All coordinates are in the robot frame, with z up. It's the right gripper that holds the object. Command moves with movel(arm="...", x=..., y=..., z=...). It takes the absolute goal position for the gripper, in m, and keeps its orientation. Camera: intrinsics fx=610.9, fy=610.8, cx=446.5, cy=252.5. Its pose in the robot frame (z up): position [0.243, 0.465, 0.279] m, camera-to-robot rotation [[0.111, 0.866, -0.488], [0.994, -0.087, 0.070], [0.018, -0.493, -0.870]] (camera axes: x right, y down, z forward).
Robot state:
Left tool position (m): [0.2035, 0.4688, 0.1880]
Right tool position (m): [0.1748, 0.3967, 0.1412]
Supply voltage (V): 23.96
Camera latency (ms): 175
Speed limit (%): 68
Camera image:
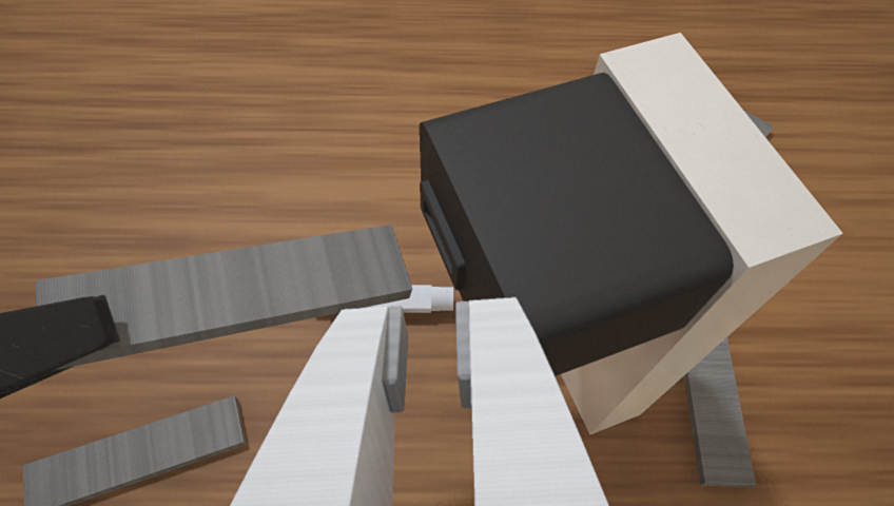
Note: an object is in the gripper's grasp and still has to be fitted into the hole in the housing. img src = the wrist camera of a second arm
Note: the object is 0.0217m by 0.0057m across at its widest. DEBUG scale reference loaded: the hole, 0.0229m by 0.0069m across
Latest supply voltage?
23.96 V
